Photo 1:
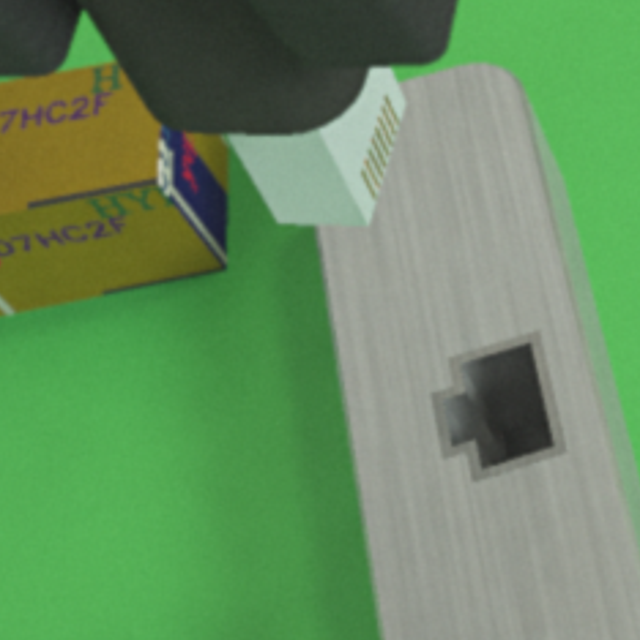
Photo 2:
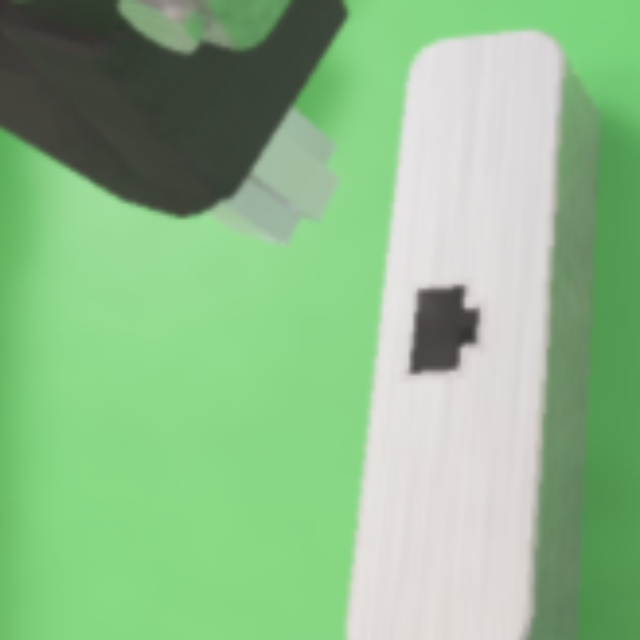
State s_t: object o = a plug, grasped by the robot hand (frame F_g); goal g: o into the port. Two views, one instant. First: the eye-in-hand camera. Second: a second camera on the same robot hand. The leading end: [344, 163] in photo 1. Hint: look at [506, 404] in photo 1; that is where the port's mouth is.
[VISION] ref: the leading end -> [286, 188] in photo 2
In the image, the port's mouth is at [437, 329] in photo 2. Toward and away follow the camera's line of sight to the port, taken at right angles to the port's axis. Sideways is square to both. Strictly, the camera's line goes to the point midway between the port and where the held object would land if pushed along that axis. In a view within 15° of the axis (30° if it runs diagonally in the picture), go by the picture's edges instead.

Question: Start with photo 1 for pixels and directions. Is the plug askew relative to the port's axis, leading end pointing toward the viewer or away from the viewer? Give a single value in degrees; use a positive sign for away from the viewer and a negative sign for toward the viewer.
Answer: -1.0
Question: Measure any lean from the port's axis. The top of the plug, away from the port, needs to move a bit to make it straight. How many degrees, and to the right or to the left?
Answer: 2.7° to the left
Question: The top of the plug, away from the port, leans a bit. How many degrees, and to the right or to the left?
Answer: 2.7° to the right
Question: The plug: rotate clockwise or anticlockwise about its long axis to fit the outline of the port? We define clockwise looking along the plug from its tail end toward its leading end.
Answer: anticlockwise
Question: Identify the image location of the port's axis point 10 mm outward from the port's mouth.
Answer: [477, 355]
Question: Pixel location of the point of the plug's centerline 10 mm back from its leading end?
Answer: [302, 80]
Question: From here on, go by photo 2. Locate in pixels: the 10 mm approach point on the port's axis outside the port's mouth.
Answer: [405, 301]
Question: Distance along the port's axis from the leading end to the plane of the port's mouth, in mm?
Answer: 42 mm
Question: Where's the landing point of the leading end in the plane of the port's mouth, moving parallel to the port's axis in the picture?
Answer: [446, 328]
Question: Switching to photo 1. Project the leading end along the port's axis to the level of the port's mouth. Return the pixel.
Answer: [494, 408]
